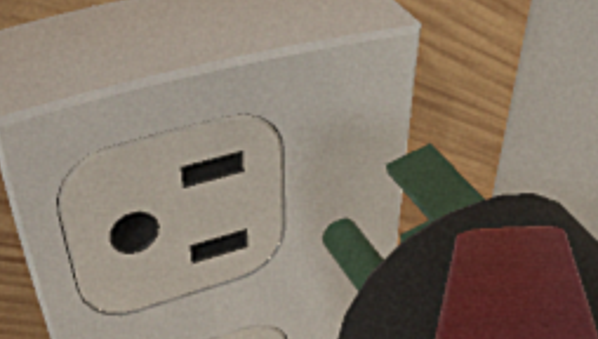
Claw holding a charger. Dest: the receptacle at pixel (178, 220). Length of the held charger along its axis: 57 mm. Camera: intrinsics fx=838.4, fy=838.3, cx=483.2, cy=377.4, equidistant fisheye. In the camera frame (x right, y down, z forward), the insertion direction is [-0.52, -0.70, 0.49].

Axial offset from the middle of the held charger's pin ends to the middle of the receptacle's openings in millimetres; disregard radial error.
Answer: 10.7 mm
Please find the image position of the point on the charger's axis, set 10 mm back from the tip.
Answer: [418, 258]
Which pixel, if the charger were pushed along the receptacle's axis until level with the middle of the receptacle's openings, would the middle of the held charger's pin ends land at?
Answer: [343, 164]
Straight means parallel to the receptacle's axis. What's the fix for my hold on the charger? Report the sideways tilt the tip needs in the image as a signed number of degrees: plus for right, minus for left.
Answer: 1.9°
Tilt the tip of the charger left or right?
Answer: Right
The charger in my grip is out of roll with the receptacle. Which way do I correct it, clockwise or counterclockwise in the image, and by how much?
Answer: Clockwise, by 13.9°.
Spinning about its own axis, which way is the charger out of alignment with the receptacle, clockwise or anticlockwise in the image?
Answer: It's out anticlockwise.
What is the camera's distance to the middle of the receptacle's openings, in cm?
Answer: 10.9 cm
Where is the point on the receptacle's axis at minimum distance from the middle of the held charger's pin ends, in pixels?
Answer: [203, 272]
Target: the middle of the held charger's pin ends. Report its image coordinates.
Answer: [378, 210]
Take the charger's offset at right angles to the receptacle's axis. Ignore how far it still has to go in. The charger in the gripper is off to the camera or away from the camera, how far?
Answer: Away from the camera, 7.4 mm.
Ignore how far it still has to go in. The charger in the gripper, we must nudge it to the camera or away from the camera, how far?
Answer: To the camera, 7.4 mm.
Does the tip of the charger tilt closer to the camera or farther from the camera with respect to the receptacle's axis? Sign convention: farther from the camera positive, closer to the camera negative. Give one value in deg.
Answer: -0.8
